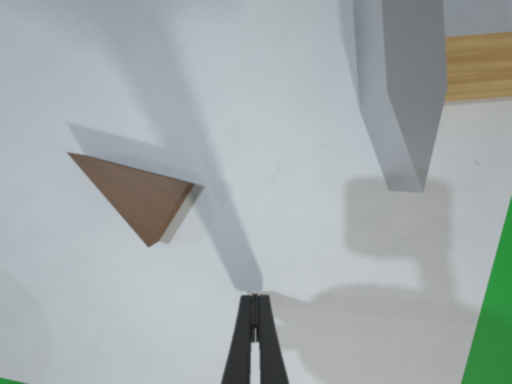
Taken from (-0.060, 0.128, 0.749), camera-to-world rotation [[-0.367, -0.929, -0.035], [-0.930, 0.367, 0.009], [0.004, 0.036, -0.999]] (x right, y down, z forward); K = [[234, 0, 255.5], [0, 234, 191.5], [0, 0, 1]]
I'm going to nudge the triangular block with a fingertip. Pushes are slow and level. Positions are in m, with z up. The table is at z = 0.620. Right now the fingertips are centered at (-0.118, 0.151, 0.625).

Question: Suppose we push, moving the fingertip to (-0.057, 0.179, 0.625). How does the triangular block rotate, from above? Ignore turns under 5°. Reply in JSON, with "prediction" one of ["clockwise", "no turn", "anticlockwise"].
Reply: {"prediction": "no turn"}

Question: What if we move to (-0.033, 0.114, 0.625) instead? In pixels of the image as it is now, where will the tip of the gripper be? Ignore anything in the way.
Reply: (261, 126)
